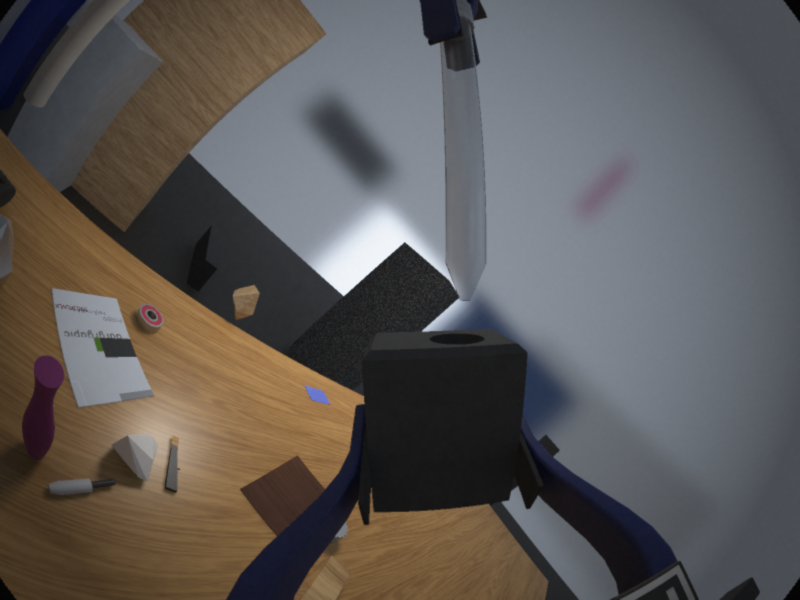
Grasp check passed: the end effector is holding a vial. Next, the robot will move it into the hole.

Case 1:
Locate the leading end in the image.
[465, 300]
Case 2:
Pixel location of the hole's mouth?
[456, 338]
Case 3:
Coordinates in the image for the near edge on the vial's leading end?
[465, 300]
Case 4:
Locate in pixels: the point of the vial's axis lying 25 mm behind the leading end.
[465, 198]
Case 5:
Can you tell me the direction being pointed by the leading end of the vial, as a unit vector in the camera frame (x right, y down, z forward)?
[-0.02, 1.00, 0.06]
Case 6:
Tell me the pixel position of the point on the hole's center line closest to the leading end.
[456, 300]
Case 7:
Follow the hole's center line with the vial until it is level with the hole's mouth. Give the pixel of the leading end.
[465, 338]
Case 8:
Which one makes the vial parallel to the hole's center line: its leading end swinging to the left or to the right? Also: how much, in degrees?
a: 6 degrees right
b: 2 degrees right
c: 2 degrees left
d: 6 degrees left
b
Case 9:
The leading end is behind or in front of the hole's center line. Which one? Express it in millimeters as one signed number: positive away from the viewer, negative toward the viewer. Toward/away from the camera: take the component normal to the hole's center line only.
-0.1
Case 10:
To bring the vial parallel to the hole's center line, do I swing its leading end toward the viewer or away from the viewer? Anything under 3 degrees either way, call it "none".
none
